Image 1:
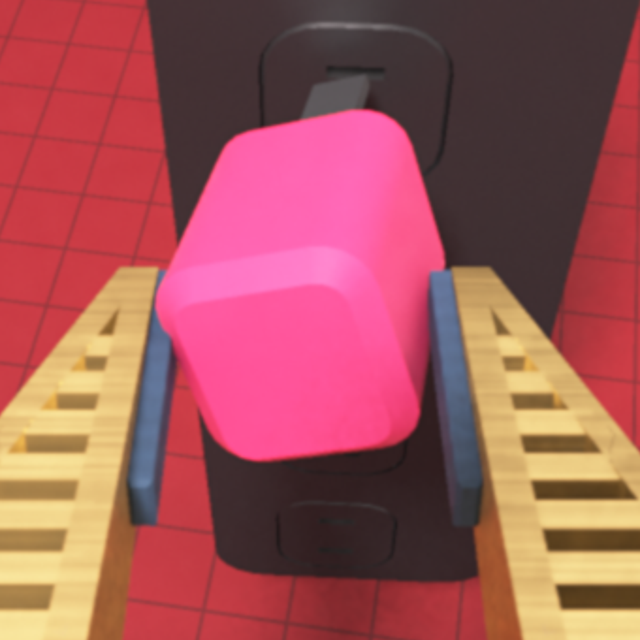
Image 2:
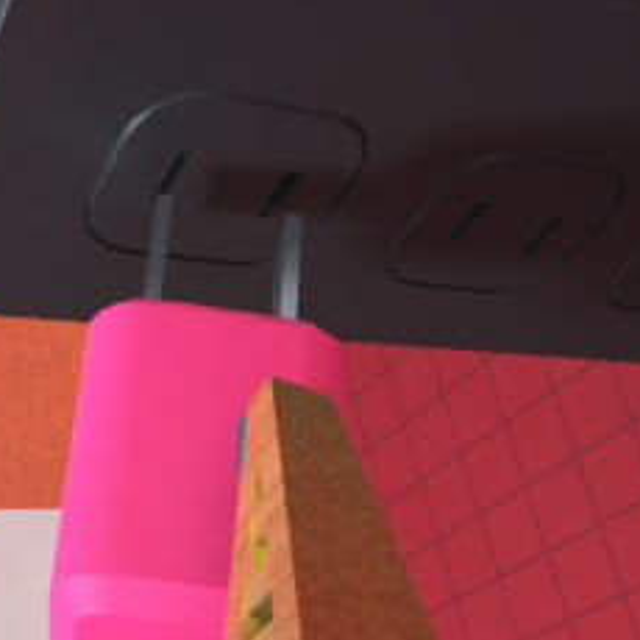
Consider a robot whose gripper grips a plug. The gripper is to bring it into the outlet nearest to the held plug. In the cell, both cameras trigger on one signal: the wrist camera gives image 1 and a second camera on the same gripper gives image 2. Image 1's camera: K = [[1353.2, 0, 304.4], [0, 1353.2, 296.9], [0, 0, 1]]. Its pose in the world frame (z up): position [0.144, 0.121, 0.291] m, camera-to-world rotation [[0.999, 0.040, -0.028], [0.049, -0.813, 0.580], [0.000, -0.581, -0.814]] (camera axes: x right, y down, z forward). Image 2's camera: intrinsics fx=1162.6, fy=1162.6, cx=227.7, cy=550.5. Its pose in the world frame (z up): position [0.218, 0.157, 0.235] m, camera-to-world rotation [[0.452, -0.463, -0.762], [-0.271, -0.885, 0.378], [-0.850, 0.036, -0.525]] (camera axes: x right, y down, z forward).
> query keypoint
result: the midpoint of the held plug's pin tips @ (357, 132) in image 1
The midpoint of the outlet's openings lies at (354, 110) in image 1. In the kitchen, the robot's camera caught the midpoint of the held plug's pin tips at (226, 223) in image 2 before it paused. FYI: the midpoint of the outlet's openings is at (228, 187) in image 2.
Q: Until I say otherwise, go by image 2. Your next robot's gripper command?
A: Swing the plug's back end 19 degrees right and 7 degrees away from the camera, pivoting on its tip. Twist it 20 degrees clockwise, as seen from its back end. Move the plug 1 mm right and 2 mm away from the camera. Then slide it straight in.
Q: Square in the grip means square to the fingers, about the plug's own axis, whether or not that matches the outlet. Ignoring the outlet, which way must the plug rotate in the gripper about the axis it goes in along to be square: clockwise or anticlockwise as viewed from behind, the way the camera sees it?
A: clockwise
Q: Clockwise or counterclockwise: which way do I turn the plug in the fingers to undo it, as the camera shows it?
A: clockwise
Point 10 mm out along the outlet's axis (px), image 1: (351, 173)
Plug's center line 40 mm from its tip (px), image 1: (296, 336)
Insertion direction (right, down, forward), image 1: [0.05, -0.81, 0.58]
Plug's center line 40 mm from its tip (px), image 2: (190, 593)
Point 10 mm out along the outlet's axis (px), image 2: (255, 264)
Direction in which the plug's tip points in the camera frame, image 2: [0.07, -0.90, 0.42]
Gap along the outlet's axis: 5 mm
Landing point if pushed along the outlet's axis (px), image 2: (211, 181)
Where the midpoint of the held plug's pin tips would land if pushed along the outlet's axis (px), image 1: (358, 97)
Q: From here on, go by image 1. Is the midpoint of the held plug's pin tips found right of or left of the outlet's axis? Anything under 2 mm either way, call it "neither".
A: neither
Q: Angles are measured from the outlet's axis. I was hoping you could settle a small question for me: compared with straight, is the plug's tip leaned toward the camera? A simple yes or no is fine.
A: No
